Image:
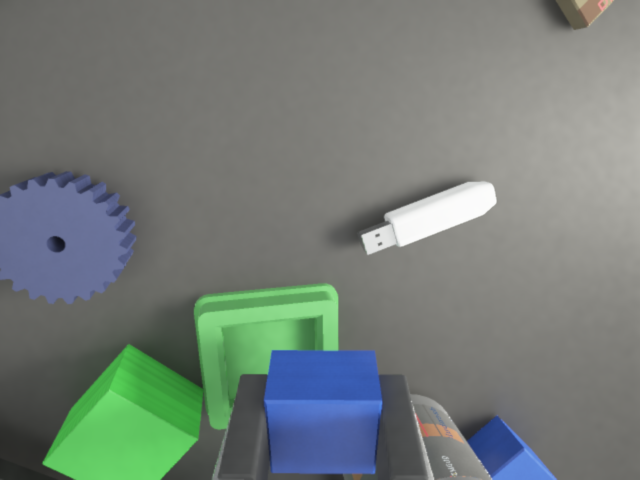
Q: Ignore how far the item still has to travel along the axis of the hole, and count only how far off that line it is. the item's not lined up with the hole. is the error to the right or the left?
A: to the right
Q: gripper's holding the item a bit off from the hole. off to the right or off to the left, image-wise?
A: to the right
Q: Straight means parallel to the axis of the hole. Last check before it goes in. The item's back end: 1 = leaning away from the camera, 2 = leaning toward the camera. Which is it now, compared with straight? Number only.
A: 1
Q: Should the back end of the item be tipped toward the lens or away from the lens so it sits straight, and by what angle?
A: Toward the lens, 9°
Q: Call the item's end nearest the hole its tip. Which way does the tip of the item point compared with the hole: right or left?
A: Right
